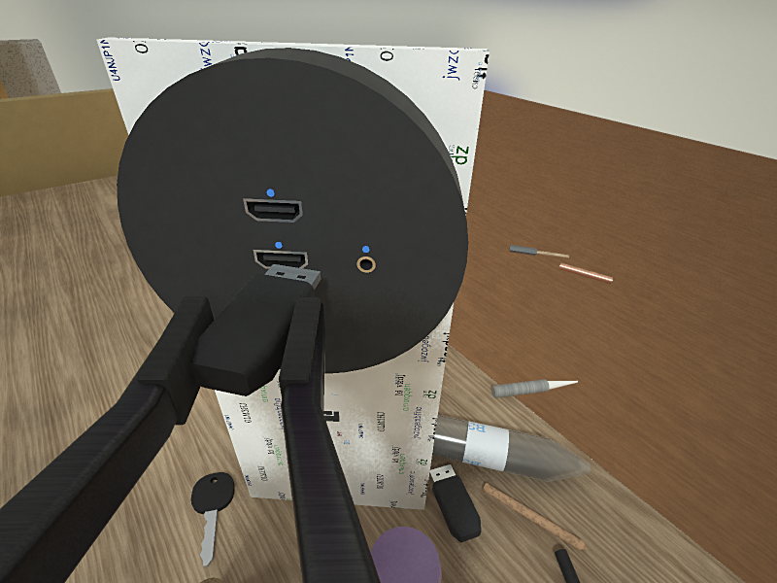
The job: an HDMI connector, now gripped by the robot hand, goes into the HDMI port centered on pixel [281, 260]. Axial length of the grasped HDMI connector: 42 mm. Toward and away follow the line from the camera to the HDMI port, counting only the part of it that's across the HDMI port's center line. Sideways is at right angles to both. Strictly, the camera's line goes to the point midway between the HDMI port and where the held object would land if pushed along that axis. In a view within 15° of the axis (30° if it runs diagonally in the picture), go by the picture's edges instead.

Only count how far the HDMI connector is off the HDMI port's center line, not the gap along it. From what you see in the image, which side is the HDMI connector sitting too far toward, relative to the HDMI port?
The right
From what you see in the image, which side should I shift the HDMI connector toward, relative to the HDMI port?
The left
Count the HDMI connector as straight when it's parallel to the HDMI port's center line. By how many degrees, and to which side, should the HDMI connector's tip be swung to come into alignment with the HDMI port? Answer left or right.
8 degrees, left
